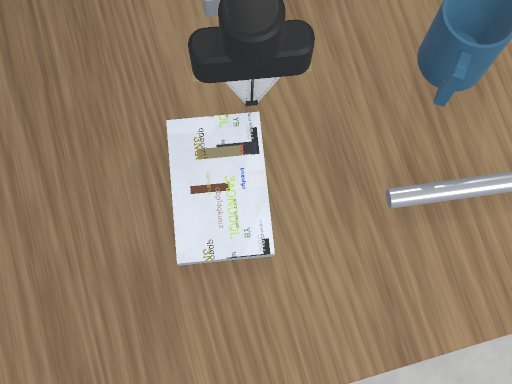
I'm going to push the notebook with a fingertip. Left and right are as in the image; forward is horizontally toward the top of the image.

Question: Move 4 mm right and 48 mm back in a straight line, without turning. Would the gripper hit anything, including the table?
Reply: Yes.
